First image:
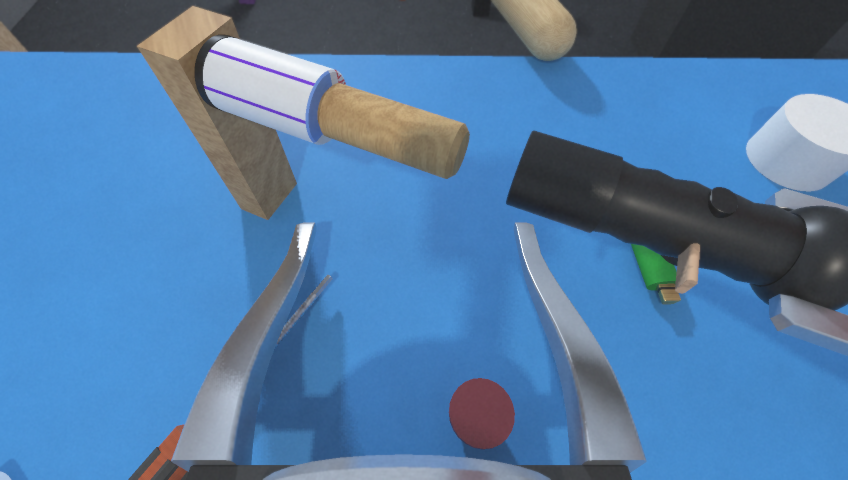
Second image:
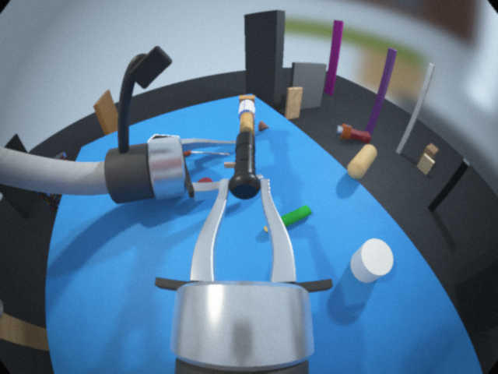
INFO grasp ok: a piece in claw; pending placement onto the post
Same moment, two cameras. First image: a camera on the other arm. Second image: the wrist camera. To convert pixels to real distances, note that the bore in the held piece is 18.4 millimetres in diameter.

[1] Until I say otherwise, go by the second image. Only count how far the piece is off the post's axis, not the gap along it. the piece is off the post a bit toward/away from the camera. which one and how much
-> toward, 2.2 mm
